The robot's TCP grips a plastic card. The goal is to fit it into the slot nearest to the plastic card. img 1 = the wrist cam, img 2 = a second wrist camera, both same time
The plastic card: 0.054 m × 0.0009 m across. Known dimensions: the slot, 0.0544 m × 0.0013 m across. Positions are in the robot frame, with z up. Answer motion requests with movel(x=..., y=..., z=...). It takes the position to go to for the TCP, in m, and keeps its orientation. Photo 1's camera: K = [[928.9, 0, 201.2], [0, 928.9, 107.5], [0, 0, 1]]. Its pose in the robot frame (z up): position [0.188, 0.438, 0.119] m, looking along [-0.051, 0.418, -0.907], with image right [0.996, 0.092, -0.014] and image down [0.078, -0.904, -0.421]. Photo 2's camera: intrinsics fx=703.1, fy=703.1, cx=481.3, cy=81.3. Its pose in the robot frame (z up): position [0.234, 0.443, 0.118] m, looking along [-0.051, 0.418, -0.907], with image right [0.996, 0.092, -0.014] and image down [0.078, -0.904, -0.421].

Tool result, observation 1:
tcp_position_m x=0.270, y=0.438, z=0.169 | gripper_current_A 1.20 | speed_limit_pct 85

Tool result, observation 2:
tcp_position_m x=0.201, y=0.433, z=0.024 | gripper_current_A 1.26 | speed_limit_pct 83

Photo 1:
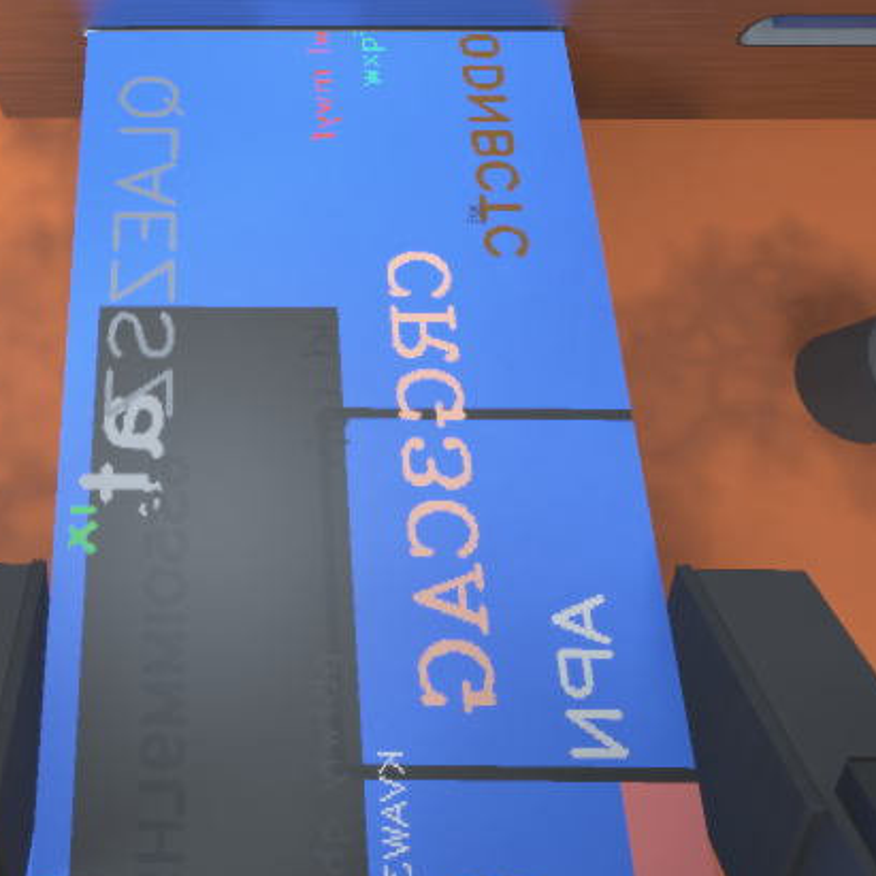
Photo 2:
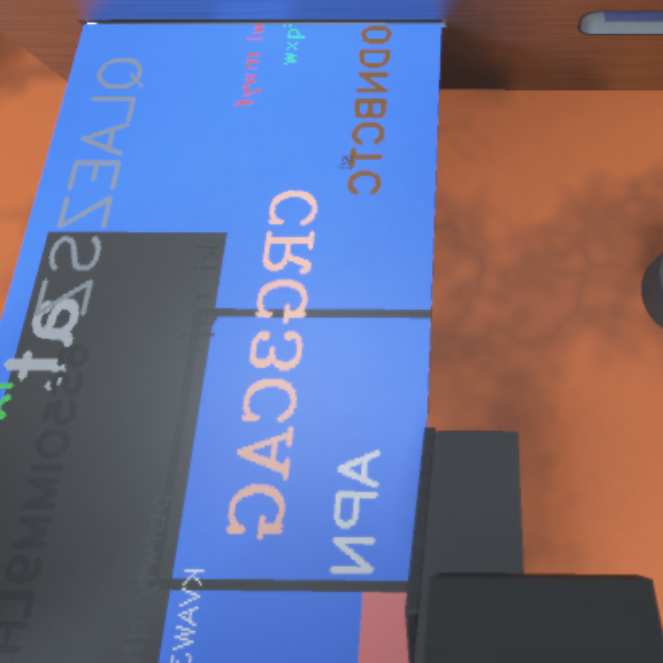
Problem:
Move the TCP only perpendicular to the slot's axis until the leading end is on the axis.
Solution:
movel(x=0.201, y=0.433, z=0.024)

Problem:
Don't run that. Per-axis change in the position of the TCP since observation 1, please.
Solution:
x=-0.069, y=-0.005, z=-0.145
